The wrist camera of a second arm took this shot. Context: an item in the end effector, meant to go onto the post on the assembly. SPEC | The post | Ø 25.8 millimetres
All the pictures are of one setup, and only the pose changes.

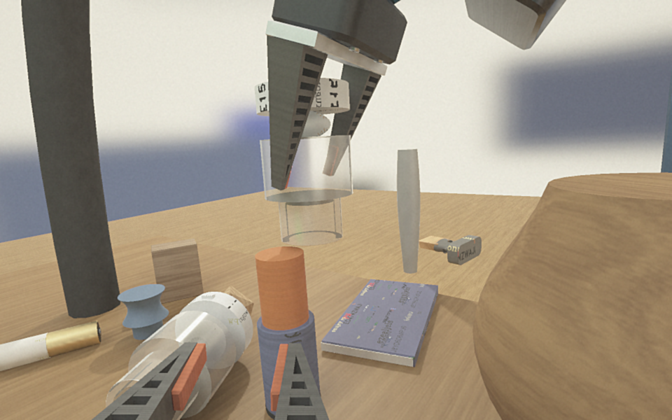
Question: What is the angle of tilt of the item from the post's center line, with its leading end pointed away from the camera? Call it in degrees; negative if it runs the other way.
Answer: -1
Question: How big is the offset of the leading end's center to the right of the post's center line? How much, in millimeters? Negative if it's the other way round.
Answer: 18.7
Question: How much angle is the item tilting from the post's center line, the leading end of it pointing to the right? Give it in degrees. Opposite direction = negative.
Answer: 0
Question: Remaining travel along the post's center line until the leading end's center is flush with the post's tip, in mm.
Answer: 2.9 mm

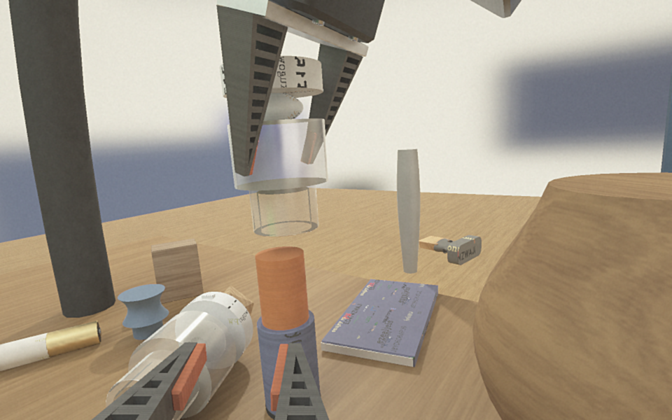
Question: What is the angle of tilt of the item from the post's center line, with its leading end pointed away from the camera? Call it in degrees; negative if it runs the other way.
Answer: 0
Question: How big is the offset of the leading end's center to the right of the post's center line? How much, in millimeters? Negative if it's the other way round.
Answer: 5.0
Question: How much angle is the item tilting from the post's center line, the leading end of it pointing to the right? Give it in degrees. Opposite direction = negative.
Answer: 0
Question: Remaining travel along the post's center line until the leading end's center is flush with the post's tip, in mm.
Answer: 11.7 mm

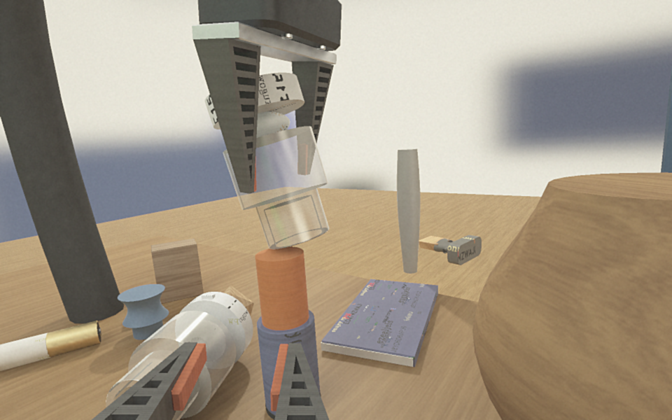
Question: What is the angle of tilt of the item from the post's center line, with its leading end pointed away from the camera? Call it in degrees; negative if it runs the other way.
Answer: -5
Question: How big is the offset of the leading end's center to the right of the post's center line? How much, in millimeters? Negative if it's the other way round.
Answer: 11.5
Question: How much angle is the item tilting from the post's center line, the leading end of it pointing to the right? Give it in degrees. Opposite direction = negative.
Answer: 13
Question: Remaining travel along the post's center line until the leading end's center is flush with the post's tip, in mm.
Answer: 4.6 mm

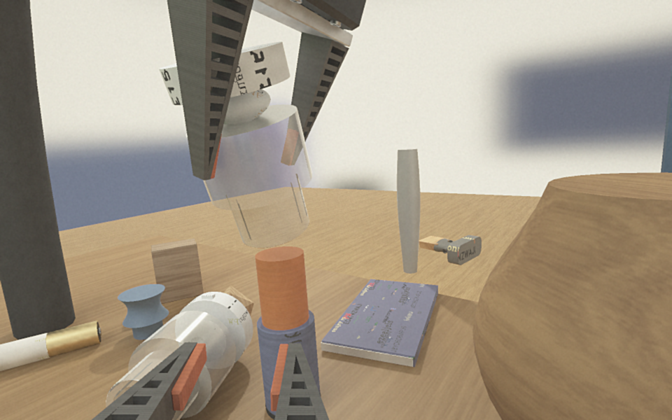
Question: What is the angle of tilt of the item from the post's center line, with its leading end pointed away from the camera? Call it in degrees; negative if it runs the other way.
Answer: 15
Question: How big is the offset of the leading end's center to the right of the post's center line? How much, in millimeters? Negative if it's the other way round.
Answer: -0.8
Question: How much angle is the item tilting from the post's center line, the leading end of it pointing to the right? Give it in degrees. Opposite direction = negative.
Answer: 10
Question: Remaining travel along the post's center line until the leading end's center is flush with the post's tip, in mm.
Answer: 14.9 mm

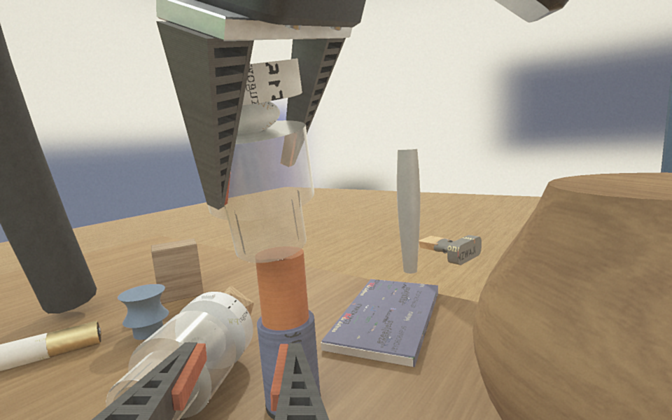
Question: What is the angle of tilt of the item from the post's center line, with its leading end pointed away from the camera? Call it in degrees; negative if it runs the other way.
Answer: 12
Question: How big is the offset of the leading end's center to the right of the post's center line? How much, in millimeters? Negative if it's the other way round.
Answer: -3.7
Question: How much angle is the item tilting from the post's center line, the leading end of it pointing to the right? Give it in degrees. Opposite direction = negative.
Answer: 5
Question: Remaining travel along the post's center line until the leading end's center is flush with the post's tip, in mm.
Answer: 8.2 mm
